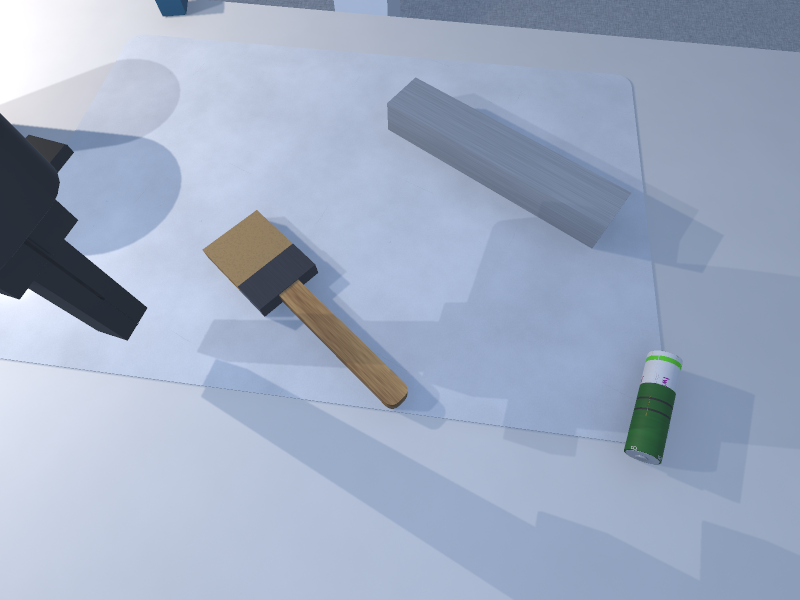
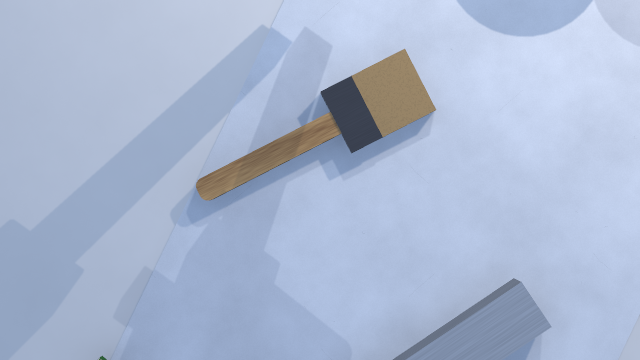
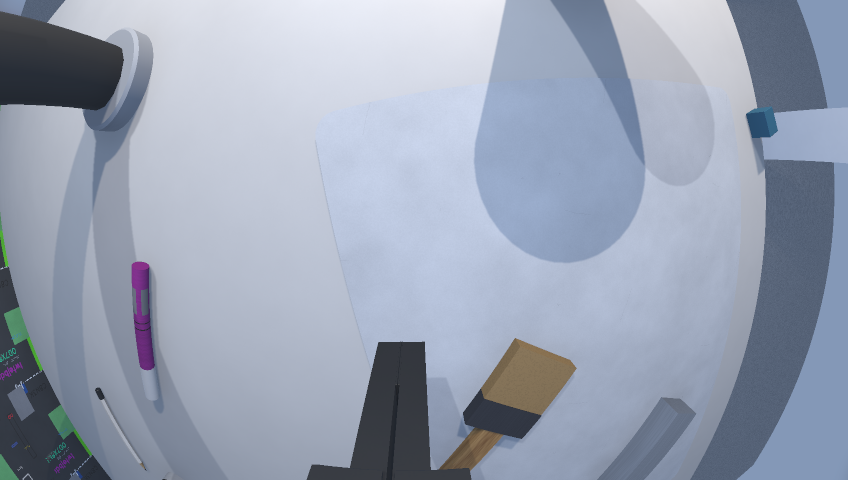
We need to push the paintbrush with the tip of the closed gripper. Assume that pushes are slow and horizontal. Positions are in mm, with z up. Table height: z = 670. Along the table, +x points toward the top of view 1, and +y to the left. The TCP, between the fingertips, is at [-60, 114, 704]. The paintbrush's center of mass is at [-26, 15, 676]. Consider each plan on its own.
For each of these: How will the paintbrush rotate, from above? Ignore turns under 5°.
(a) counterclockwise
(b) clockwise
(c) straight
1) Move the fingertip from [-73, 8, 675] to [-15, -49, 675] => a
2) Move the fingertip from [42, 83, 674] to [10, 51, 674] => c
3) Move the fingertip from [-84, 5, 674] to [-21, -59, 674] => a
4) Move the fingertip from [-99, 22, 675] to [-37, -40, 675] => a
